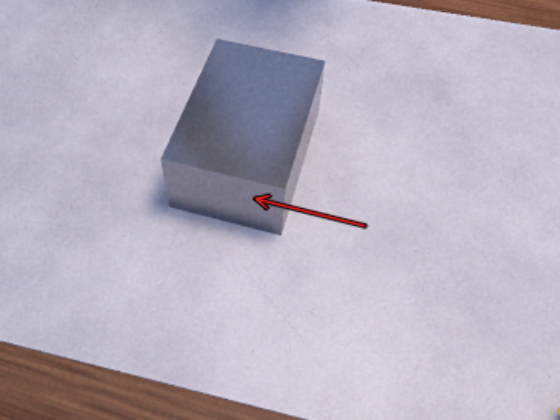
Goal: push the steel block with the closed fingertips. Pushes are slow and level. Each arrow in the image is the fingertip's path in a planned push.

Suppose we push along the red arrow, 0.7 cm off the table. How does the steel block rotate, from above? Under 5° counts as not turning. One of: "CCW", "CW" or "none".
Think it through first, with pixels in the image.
The push goes from [365, 225] to [256, 198].
In the image, it goes mostly left.
The center of mass is at [247, 133]. Projected to the push's height, it's at [247, 148].
The push's line passes below the center of mass.
Pushing left, below the center of mass, turns it clockwise.
Answer: CW
